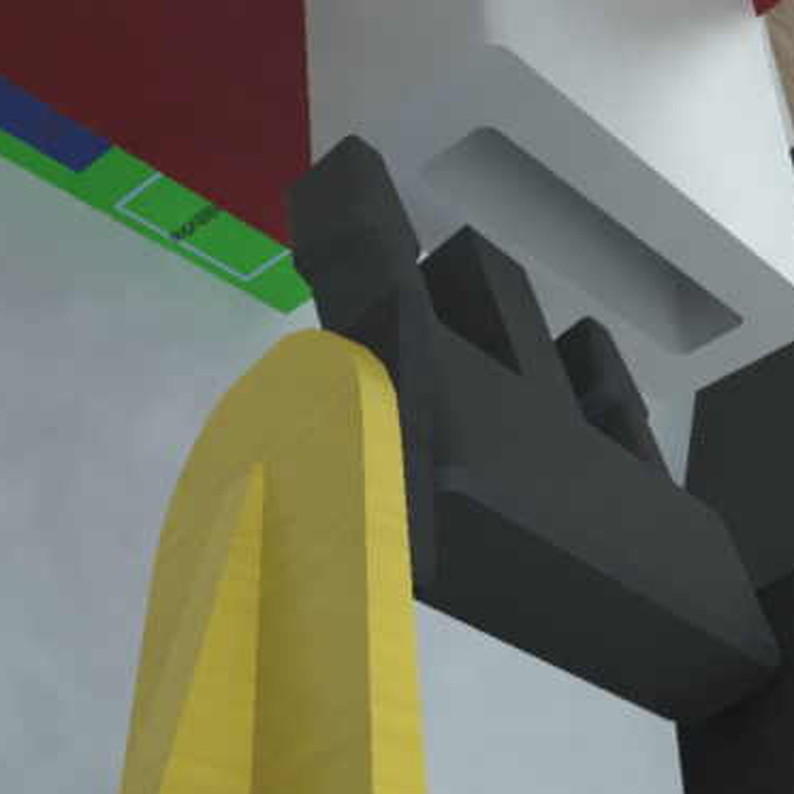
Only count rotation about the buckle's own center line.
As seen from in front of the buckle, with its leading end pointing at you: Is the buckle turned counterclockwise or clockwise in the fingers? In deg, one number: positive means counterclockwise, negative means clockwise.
12
